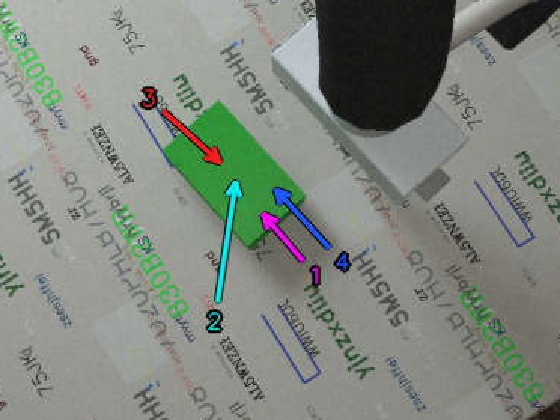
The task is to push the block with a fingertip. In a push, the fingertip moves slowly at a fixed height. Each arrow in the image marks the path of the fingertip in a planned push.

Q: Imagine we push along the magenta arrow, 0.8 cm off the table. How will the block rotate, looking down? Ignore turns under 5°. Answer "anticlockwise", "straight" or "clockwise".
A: straight
